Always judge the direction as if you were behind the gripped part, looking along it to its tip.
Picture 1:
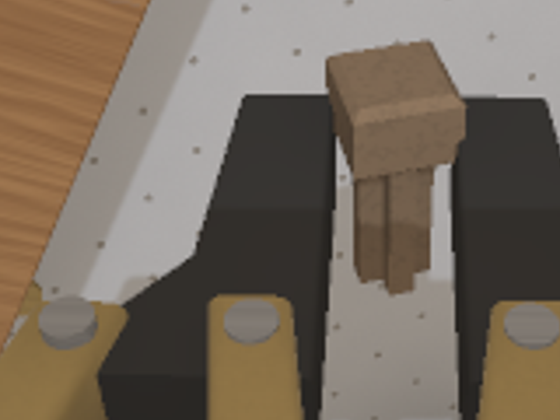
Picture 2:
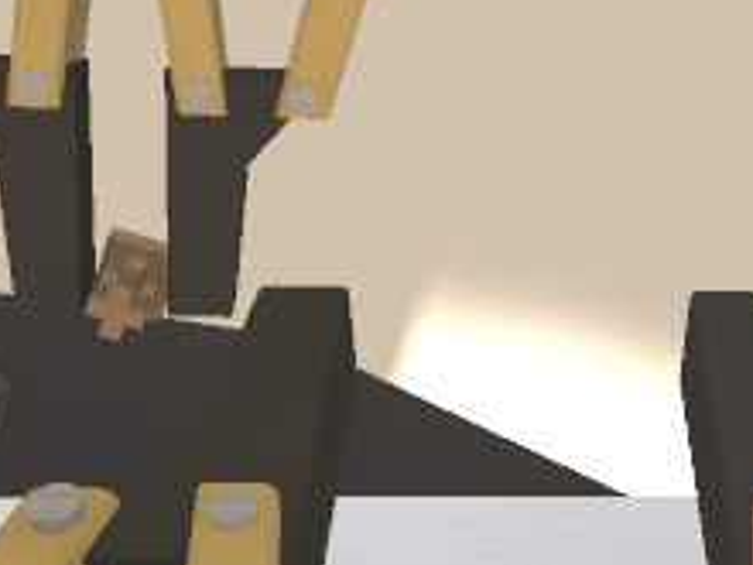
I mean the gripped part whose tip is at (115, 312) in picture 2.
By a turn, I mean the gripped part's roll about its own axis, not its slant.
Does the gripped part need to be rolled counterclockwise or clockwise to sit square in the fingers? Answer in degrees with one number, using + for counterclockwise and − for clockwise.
-16
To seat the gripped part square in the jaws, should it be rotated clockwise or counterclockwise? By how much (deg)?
clockwise, 16°
